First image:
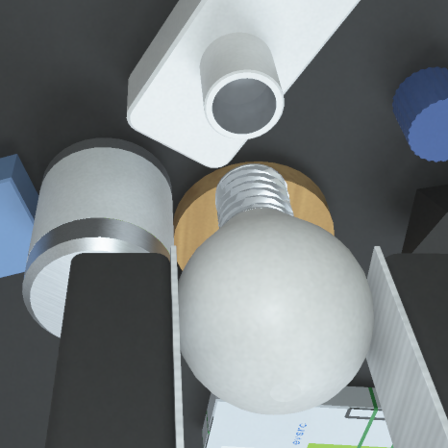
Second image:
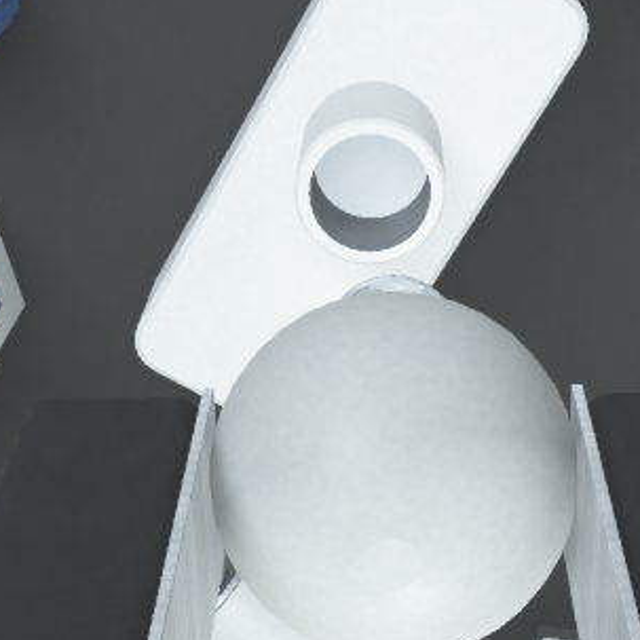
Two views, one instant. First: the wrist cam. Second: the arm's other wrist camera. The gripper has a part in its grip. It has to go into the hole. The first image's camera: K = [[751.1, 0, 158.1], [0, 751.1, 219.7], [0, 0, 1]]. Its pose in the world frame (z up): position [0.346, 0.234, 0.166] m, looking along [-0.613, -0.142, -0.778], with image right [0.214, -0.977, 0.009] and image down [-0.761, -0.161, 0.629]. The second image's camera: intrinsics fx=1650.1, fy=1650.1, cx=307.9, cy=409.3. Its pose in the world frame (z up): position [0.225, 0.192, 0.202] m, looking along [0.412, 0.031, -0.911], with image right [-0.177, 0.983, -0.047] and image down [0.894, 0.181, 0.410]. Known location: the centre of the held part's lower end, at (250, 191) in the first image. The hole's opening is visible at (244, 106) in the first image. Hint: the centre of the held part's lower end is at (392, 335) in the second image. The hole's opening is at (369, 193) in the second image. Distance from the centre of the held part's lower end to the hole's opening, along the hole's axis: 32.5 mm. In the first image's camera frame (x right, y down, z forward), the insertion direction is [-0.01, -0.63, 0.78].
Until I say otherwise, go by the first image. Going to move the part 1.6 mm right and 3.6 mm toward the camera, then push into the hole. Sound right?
Not yet. That move goes the wrong way. Shift the part 1.6 mm right and 3.6 mm away from the camera. Then push it straight in.
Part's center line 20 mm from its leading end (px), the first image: (265, 275)
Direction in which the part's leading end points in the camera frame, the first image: [-0.01, -0.63, 0.78]
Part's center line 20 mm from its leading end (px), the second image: (392, 431)
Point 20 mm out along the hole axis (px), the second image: (367, 255)
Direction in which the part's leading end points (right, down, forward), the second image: [0.05, -0.41, 0.91]
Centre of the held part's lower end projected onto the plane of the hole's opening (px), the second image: (392, 222)
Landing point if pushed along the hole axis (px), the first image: (233, 92)
